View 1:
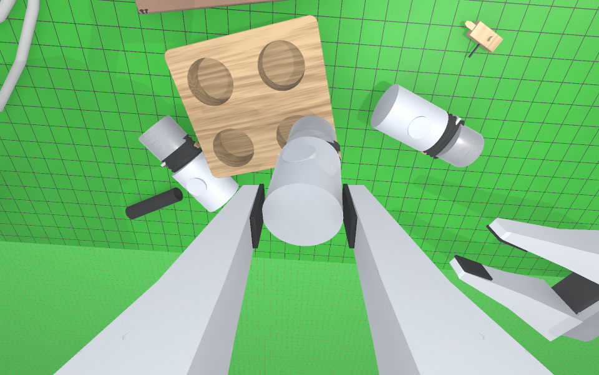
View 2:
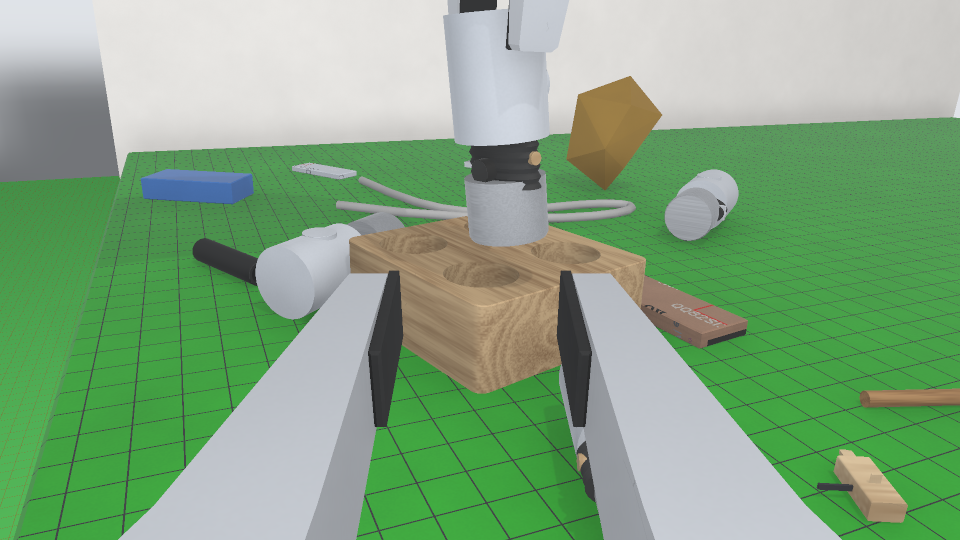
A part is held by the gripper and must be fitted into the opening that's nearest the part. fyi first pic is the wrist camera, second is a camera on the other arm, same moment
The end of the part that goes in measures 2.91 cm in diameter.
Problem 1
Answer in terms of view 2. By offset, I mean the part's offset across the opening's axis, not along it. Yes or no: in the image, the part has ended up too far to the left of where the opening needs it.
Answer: No
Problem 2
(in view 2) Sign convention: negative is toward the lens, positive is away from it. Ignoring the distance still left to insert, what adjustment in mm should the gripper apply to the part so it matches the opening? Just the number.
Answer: 6.4
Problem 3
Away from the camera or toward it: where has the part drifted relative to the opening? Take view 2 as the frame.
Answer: Toward it
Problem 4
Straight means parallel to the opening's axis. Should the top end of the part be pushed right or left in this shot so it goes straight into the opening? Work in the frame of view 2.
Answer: Right.
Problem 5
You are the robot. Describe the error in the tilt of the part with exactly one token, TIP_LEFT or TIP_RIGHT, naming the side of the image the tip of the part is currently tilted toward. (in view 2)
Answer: TIP_RIGHT
